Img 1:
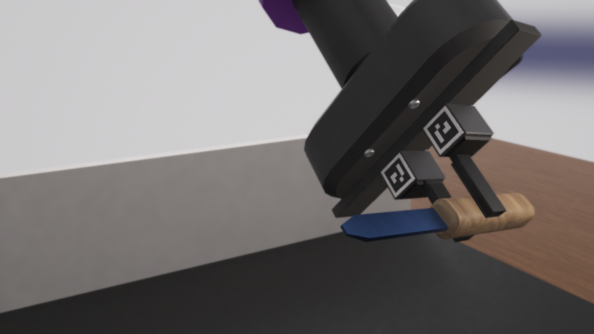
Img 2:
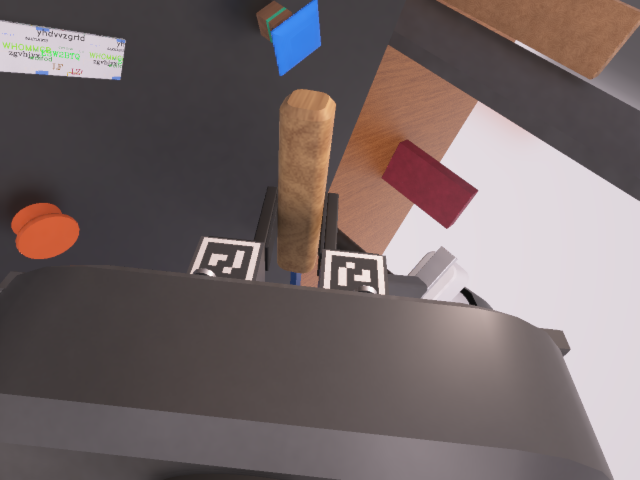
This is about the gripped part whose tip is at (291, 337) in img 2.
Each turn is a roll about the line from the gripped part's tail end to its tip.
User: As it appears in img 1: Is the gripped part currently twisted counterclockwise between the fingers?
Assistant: Yes
